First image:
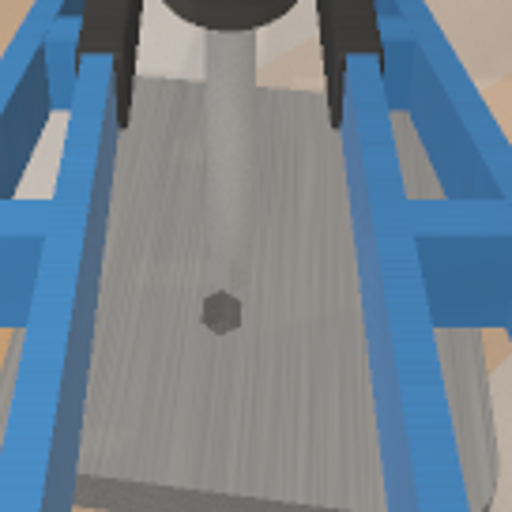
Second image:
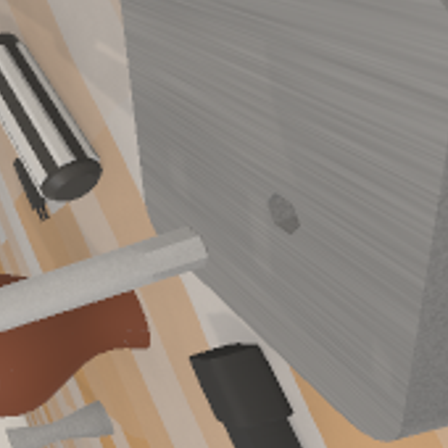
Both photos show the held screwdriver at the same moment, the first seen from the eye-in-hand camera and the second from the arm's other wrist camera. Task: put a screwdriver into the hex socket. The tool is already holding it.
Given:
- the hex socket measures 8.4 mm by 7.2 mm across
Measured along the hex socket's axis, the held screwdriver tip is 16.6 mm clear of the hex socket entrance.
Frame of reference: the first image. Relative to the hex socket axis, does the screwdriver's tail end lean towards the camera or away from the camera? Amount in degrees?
0°
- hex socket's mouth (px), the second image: (282, 213)

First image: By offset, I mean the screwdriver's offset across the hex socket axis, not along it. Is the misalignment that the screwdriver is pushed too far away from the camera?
No

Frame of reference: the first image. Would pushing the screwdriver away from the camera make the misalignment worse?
No
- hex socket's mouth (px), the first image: (222, 312)
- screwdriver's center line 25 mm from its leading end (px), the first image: (230, 177)
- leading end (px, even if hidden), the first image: (230, 273)

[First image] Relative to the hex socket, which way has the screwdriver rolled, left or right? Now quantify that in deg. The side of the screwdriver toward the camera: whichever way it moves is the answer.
6° right
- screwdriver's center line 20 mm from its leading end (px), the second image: (86, 281)
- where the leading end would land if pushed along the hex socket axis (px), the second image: (295, 213)
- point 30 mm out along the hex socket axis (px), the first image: (221, 206)
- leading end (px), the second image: (197, 245)
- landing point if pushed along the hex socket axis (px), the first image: (230, 330)
